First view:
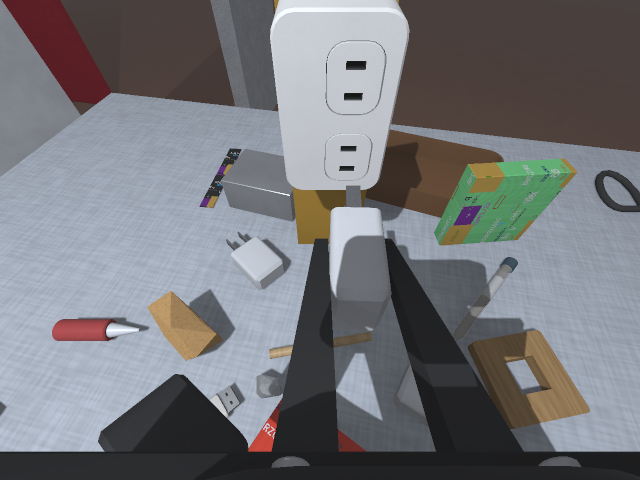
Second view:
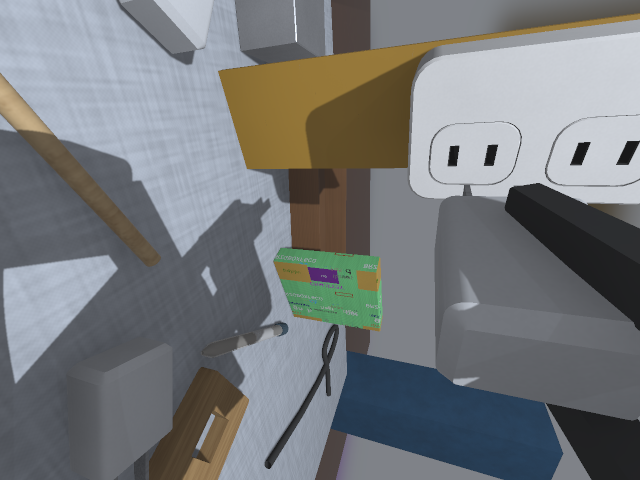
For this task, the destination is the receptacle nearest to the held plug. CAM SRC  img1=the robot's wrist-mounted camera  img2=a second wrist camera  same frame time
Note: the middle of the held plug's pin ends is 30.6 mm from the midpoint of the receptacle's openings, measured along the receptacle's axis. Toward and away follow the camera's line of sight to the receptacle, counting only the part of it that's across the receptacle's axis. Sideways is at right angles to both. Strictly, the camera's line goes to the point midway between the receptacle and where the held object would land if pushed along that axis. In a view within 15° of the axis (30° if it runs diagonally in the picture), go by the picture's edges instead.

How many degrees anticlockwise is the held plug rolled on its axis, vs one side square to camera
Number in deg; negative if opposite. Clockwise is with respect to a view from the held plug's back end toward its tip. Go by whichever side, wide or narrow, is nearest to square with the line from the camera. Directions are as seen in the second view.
-24
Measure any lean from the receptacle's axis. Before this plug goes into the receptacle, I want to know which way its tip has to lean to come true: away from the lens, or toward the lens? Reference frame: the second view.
Toward the lens
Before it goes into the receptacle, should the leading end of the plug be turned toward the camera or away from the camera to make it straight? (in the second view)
toward
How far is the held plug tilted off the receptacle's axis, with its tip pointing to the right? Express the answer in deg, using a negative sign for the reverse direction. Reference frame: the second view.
-1
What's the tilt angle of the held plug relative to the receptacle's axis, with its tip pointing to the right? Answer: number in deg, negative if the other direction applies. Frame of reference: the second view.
-1
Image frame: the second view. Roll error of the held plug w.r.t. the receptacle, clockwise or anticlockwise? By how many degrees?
0°
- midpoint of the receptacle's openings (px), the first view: (347, 159)
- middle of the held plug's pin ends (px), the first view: (351, 196)
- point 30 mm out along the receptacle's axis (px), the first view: (351, 199)
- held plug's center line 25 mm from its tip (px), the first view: (353, 239)
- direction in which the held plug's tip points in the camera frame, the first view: [0.04, -0.79, 0.61]
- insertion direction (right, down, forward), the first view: [0.00, -0.79, 0.61]
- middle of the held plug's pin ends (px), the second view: (488, 194)
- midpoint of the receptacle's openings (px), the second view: (471, 155)
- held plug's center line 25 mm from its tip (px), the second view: (505, 242)
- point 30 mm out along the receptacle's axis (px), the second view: (480, 193)
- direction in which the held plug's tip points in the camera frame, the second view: [0.30, -0.56, 0.77]
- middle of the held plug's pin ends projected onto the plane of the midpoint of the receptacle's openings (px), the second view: (478, 155)
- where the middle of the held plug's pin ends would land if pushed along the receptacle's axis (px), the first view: (347, 155)
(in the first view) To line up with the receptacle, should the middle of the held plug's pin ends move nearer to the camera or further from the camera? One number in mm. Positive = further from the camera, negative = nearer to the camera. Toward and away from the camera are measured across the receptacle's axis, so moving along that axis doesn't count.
2.2
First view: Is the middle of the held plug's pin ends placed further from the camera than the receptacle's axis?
no
